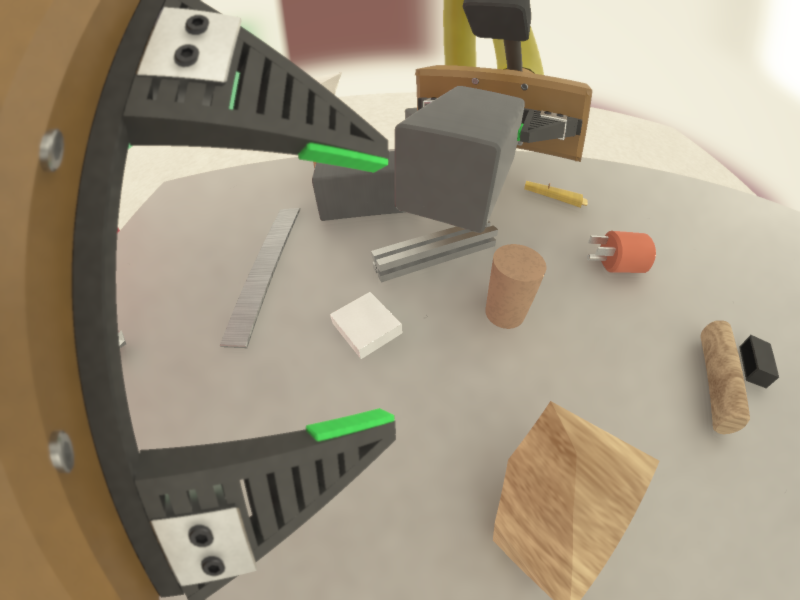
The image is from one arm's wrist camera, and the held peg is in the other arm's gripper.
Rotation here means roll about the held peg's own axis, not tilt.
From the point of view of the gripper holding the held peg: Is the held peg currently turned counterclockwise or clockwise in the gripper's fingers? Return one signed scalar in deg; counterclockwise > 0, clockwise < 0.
5.6

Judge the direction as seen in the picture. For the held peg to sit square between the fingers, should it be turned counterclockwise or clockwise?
counterclockwise

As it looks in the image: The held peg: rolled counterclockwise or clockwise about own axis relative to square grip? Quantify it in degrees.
clockwise, 5.6 degrees

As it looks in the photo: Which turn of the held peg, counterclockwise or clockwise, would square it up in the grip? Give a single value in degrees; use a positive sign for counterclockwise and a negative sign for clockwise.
5.6
